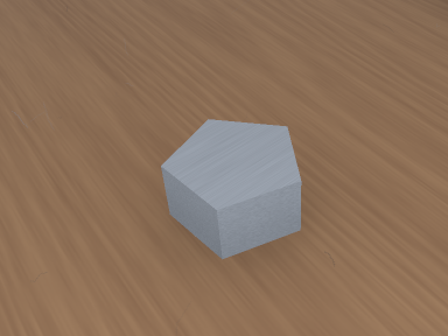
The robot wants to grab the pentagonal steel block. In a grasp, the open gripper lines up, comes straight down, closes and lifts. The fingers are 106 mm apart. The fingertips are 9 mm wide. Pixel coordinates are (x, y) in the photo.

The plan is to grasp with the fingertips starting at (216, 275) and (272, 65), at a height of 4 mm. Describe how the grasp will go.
It's held firmly, and lifts cleanly.
